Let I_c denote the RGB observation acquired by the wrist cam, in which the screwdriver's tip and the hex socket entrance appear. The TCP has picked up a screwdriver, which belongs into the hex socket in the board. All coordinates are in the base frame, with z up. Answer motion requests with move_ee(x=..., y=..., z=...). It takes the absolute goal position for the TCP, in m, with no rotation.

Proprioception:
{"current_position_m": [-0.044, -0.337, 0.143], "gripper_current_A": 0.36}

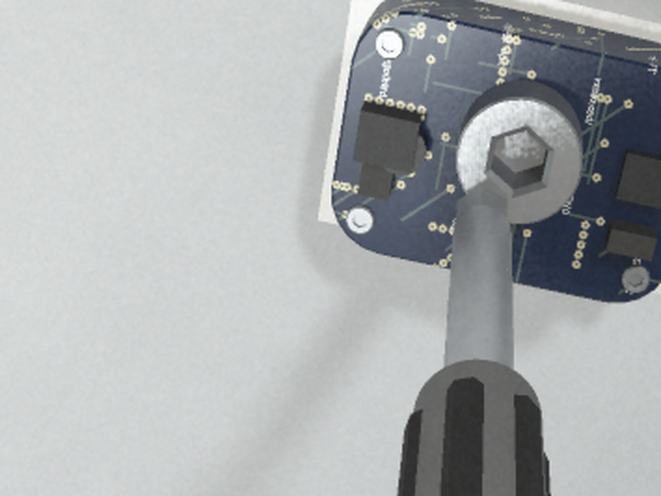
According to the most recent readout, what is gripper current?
0.36 A
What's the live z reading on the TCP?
0.143 m
